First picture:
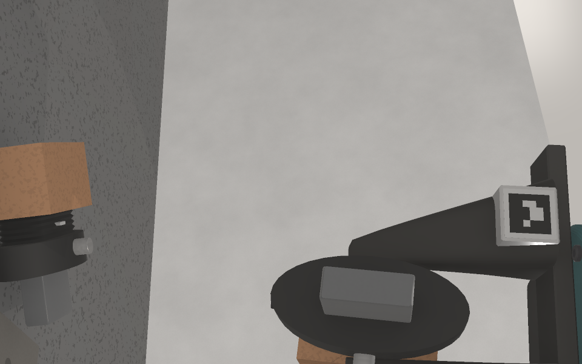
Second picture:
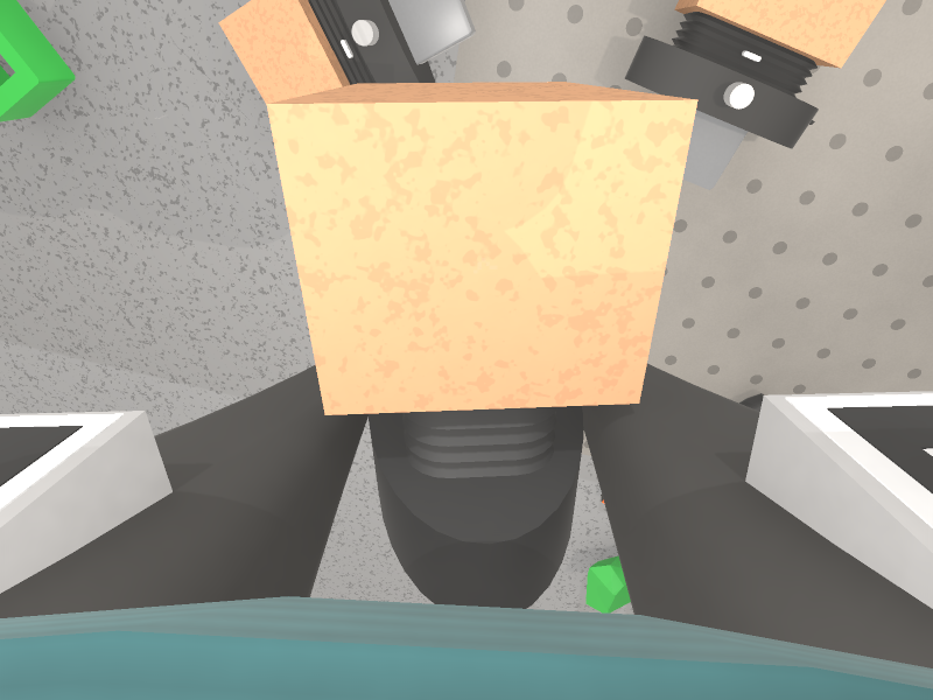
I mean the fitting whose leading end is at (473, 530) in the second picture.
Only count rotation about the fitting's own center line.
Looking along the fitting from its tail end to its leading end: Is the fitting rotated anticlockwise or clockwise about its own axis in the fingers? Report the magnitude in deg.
4° anticlockwise

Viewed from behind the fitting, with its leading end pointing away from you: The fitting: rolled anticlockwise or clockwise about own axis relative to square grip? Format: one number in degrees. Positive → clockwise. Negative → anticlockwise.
-4

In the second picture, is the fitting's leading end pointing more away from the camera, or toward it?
away
